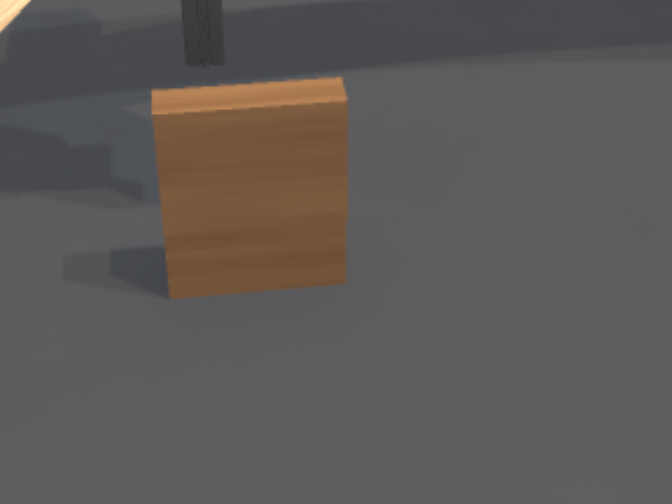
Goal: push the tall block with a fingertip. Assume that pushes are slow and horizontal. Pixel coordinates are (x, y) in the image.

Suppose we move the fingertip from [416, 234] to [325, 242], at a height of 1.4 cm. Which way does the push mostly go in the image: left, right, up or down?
left

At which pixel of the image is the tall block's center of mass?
[253, 191]

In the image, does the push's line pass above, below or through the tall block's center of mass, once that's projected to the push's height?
Through it

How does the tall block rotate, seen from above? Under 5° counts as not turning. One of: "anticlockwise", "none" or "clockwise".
none
